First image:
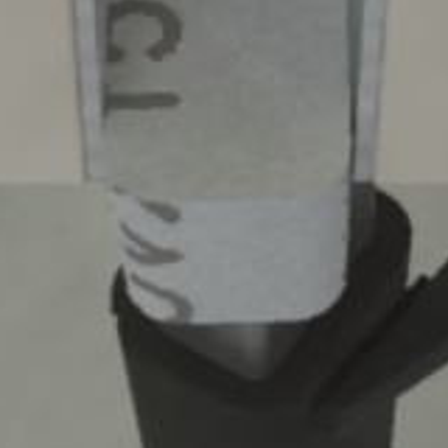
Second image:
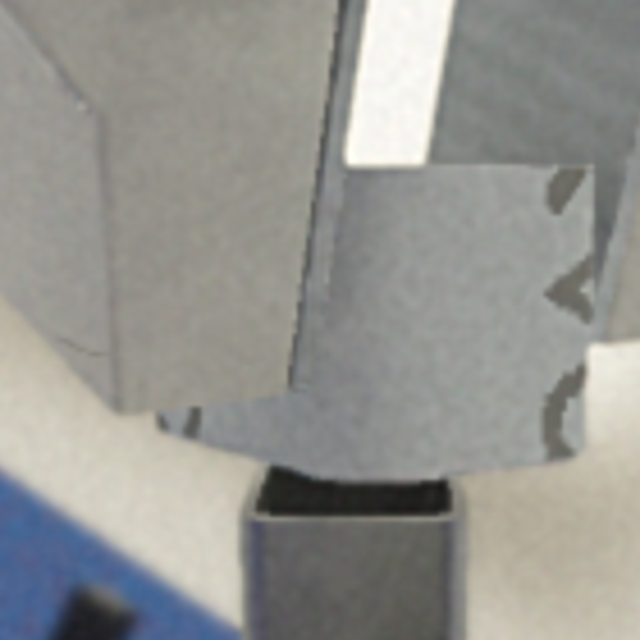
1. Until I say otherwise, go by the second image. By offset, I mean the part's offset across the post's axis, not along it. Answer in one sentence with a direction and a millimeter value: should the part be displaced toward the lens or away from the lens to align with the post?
It should be displaced 2.9 mm toward the lens.
